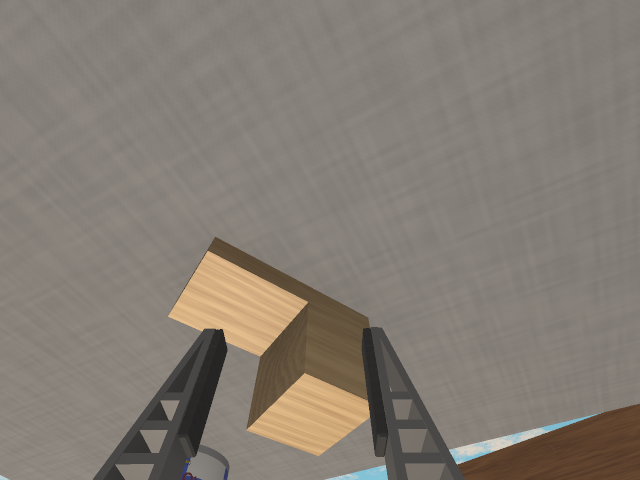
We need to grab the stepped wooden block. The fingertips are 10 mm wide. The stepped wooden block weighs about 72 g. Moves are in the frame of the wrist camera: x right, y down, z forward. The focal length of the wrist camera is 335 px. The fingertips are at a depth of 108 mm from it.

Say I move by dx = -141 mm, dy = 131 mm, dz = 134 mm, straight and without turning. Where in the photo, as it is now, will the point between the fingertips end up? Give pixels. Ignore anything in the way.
(114, 464)

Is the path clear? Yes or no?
No
